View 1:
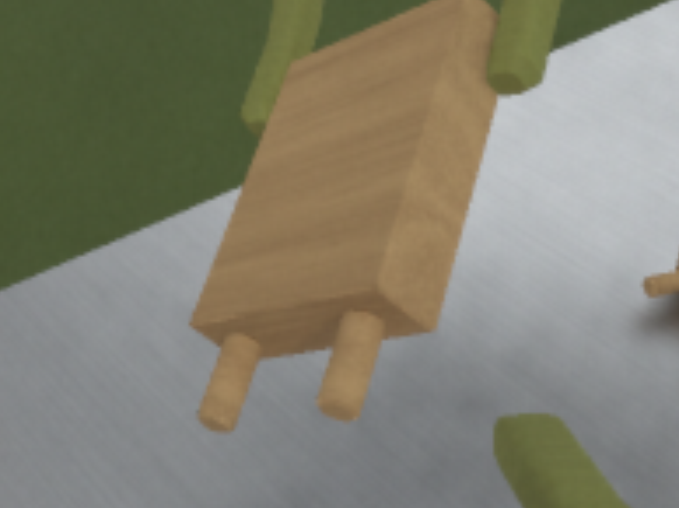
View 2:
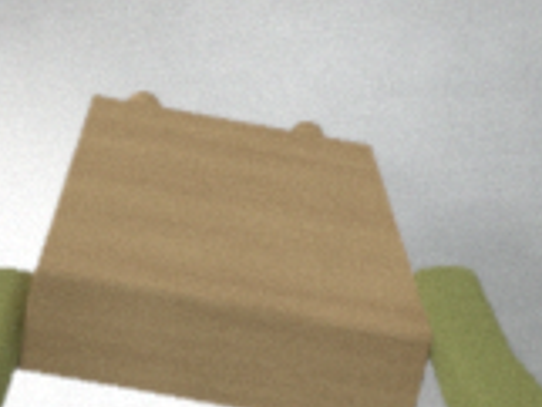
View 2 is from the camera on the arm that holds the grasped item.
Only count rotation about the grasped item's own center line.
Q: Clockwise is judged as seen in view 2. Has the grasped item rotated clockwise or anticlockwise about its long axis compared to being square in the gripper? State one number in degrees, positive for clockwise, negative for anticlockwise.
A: 11
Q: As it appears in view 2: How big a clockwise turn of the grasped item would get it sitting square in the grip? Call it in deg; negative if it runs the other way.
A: -11
